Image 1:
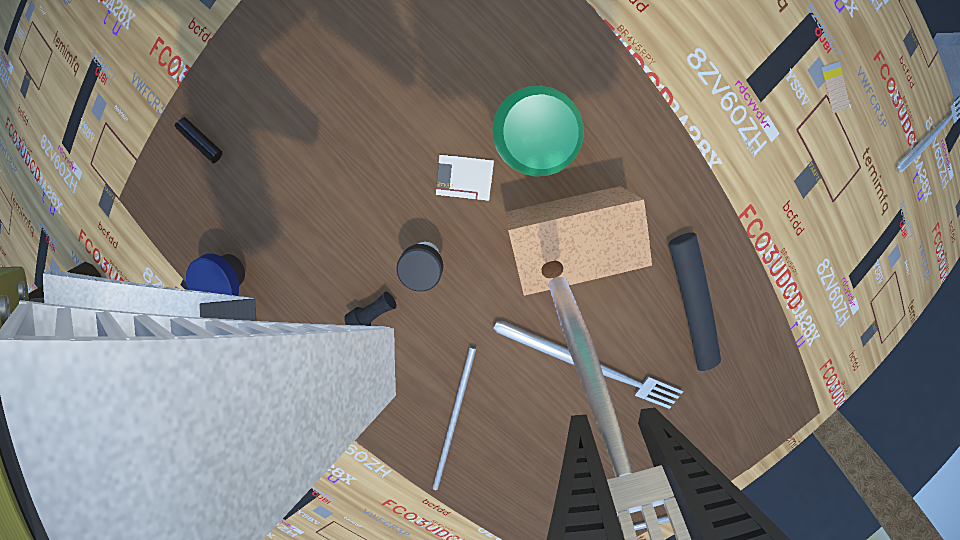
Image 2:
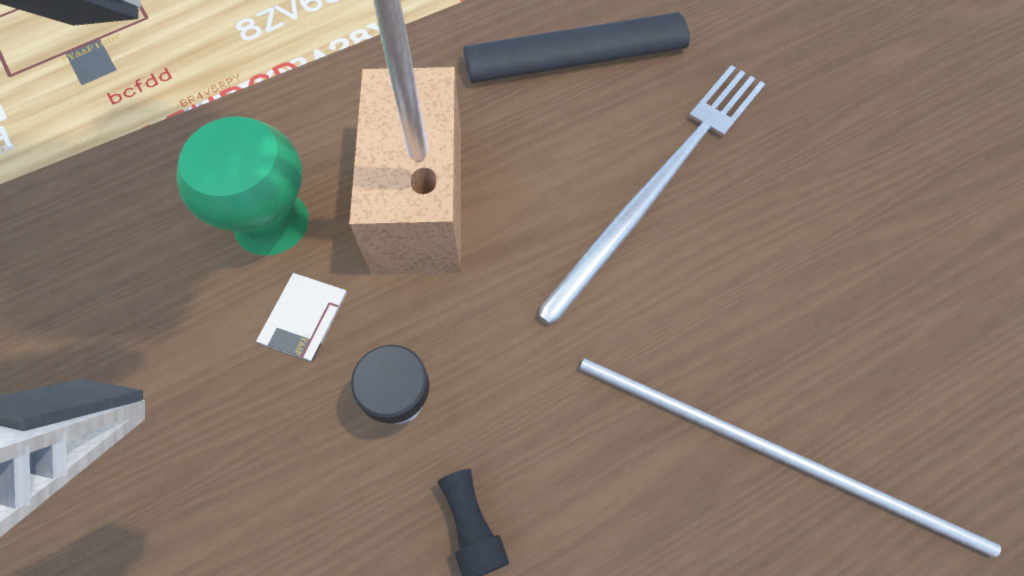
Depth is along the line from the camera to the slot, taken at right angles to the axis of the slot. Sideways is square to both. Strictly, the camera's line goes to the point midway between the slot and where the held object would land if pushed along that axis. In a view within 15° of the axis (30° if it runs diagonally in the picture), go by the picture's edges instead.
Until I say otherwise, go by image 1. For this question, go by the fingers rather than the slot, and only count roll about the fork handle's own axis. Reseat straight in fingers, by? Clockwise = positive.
+12°

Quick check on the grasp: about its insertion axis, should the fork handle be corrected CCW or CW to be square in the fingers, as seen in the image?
CW

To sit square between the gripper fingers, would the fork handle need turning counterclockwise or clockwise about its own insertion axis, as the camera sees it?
Clockwise
